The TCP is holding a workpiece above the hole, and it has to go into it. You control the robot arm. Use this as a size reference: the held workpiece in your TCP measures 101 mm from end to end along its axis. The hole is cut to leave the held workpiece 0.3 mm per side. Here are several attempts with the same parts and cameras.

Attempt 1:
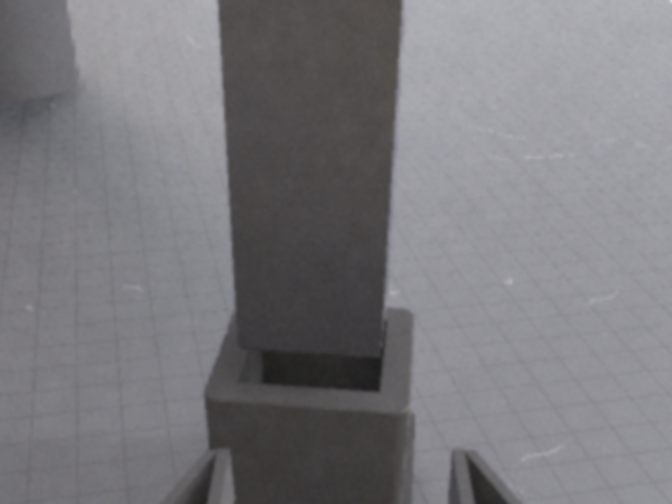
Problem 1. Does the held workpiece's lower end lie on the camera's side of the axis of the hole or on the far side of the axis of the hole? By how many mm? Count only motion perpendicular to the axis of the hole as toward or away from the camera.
0.0 mm
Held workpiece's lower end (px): [316, 320]
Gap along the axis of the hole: 6.3 mm

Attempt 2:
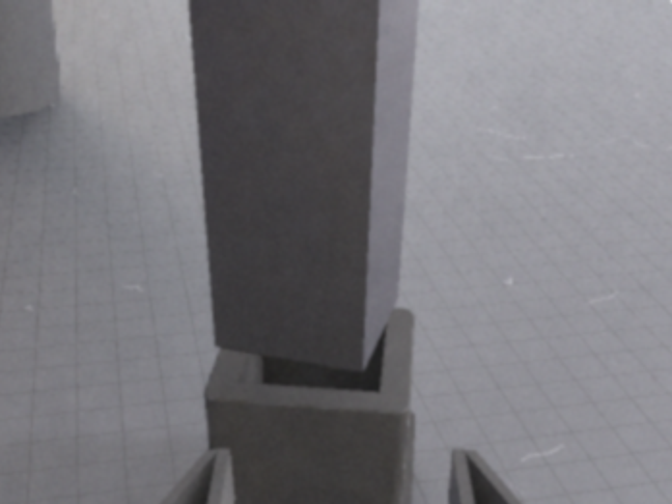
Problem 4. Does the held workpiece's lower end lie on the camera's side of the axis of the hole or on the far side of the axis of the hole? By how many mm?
Camera's side, 10.9 mm
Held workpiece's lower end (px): [310, 325]
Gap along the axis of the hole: 11.6 mm

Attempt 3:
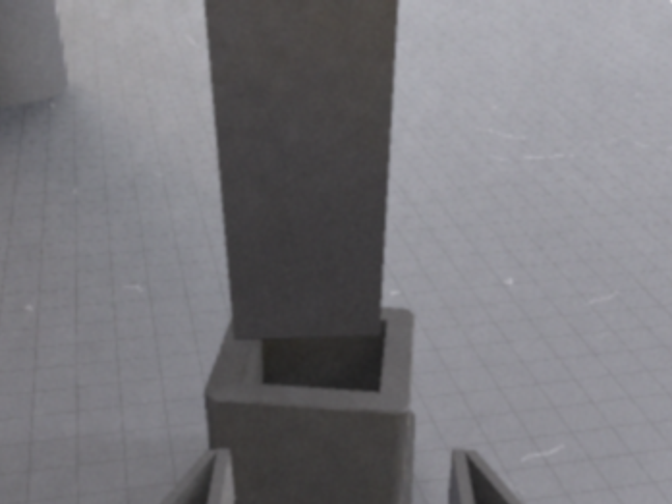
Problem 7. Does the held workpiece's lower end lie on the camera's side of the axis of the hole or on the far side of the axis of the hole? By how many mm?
Far side, 0.1 mm
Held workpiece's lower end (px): [304, 298]
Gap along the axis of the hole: 10.8 mm

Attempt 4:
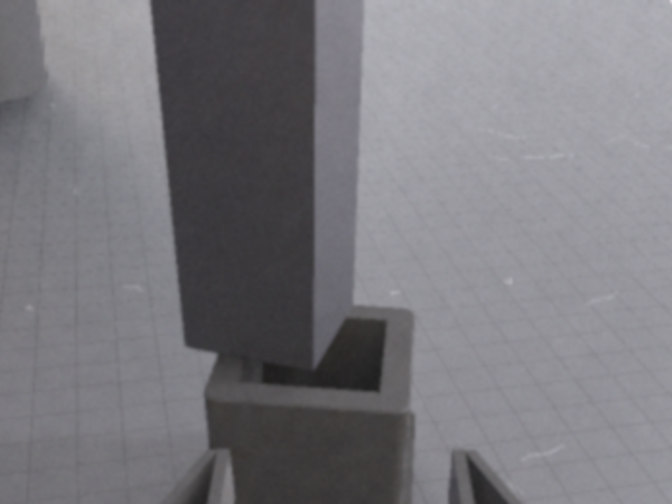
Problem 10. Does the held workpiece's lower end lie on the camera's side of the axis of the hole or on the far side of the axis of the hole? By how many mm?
Far side, 5.1 mm
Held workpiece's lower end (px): [272, 328]
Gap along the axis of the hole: 1.6 mm

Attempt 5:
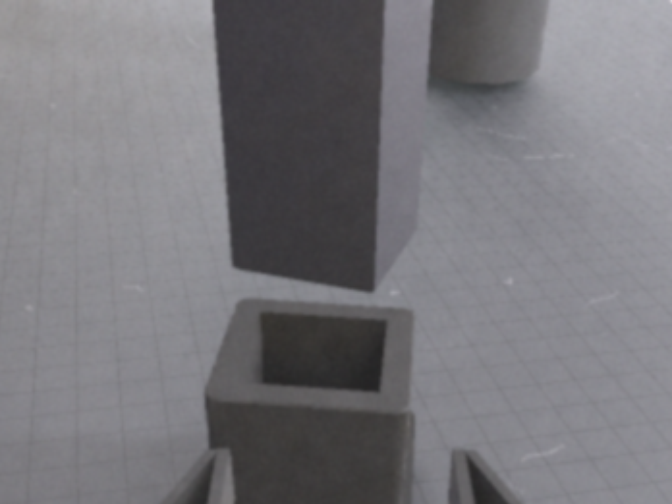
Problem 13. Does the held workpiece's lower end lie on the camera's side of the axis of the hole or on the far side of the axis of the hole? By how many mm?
Camera's side, 0.9 mm
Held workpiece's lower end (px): [328, 251]
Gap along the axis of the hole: 20.6 mm

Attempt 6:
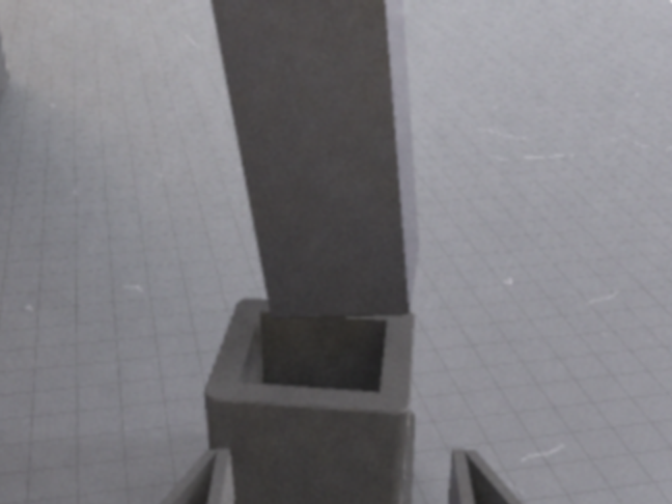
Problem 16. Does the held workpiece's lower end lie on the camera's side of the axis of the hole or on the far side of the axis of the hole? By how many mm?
Far side, 7.2 mm
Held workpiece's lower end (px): [348, 285]
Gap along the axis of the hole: 9.9 mm

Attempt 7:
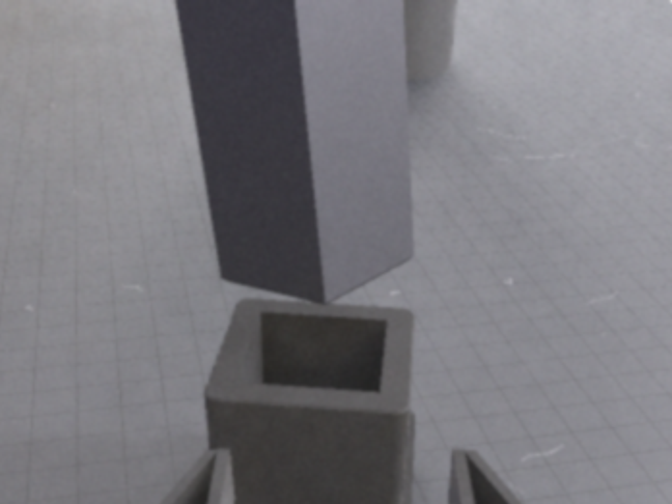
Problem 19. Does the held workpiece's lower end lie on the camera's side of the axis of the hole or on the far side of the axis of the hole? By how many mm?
Far side, 3.4 mm
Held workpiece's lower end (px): [318, 271]
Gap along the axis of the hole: 14.5 mm

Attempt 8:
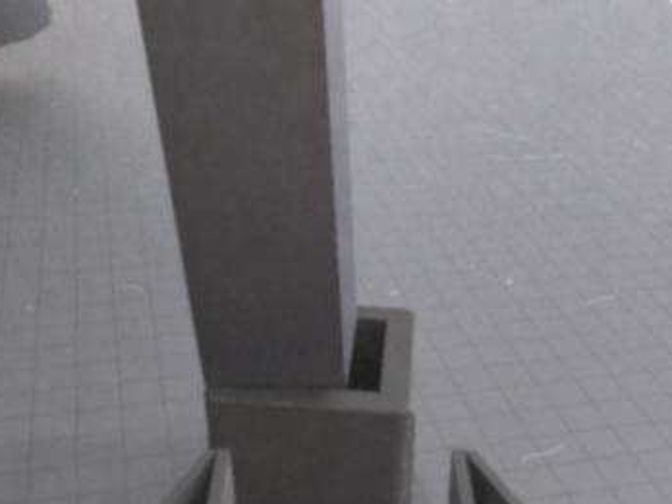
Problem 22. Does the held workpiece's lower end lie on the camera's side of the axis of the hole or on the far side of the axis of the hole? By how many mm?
Camera's side, 2.7 mm
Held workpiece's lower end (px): [284, 352]
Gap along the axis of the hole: 1.1 mm
